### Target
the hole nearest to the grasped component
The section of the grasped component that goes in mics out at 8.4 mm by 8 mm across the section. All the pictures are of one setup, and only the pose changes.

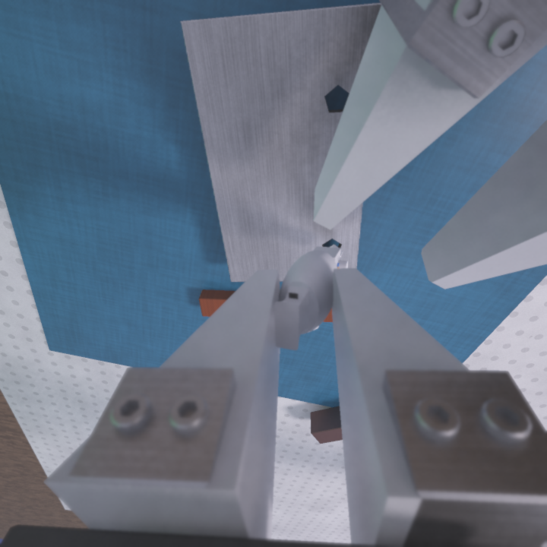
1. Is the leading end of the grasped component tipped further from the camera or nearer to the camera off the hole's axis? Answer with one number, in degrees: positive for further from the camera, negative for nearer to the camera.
21
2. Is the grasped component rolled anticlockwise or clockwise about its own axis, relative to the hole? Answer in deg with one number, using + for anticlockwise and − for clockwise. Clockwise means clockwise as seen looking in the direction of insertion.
0
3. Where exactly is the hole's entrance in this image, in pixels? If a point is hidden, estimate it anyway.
[331, 247]
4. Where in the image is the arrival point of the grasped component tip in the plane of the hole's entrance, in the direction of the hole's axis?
[332, 242]
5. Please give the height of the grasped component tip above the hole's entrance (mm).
9.7

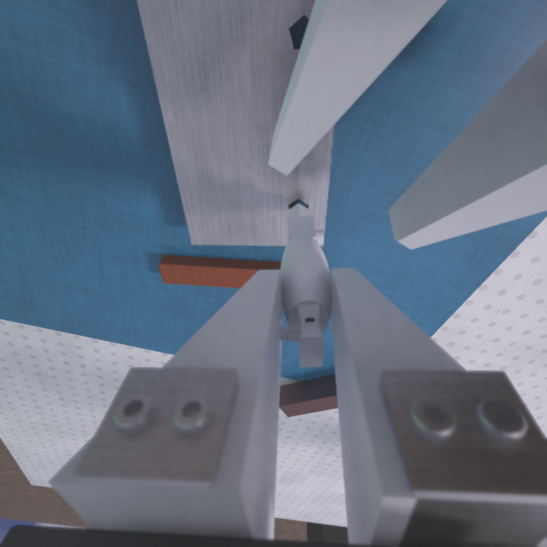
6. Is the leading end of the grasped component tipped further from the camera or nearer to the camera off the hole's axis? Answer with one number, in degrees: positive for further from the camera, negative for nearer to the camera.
0
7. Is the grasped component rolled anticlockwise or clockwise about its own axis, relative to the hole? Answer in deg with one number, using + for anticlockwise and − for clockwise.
2
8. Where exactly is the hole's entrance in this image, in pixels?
[298, 208]
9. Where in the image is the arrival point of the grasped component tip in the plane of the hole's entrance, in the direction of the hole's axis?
[298, 205]
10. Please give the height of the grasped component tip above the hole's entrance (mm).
5.6
